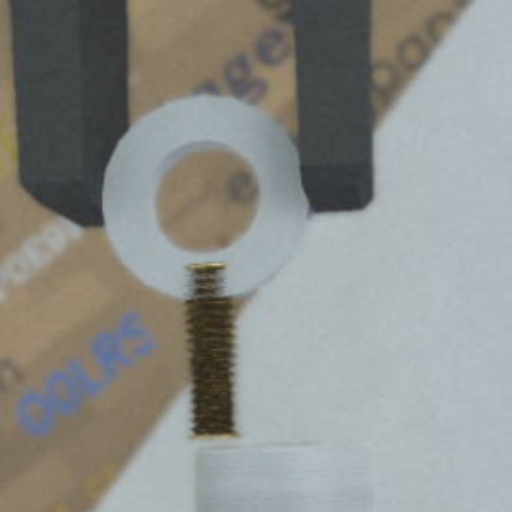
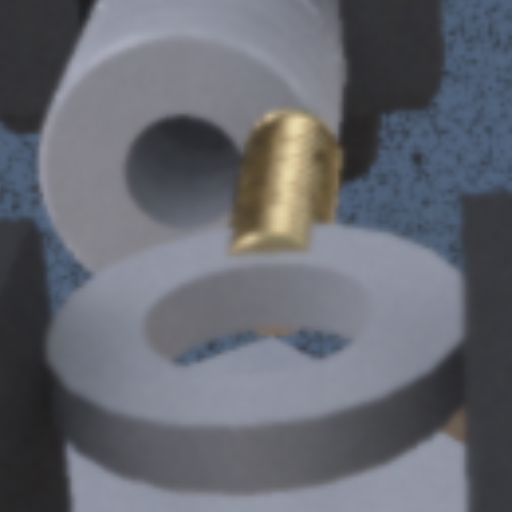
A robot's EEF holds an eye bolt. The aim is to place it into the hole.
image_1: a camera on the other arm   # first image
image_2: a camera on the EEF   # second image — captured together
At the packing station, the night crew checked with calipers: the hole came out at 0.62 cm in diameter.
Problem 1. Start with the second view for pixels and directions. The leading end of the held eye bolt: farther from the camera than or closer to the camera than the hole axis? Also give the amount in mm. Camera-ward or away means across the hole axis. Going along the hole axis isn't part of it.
3 mm closer

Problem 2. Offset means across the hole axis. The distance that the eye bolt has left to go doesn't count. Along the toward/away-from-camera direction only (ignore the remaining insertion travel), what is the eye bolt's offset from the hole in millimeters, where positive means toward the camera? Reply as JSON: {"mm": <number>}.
{"mm": 3}

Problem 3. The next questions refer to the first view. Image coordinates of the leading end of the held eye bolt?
(214,438)

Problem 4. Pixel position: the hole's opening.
(283,444)

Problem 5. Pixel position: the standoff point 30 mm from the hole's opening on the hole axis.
(269,96)

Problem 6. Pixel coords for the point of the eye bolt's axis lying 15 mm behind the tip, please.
(208,261)

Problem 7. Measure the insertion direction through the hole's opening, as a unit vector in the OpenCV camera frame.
[0.04, 0.99, -0.12]

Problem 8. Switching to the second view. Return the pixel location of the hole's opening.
(184,172)

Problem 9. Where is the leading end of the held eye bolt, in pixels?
(292,153)

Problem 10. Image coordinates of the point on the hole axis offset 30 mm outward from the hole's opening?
(97,497)

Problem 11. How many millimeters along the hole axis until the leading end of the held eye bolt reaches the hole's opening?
1 mm

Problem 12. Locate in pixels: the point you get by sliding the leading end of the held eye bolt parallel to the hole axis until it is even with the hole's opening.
(293,147)

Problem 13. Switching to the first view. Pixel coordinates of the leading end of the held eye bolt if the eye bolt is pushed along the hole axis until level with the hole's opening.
(214,447)
